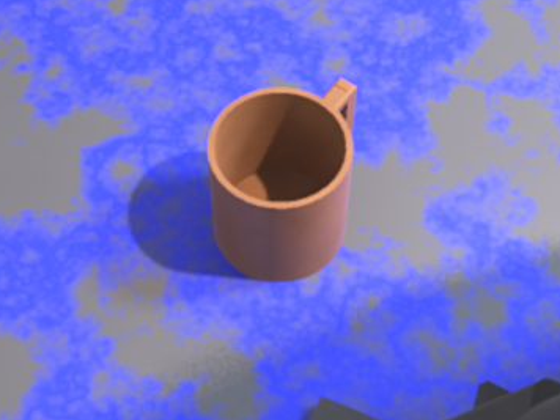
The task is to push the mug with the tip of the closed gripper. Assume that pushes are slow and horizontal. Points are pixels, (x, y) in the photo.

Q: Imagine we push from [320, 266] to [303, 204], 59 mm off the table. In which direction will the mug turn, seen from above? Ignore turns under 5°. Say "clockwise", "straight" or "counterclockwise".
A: straight
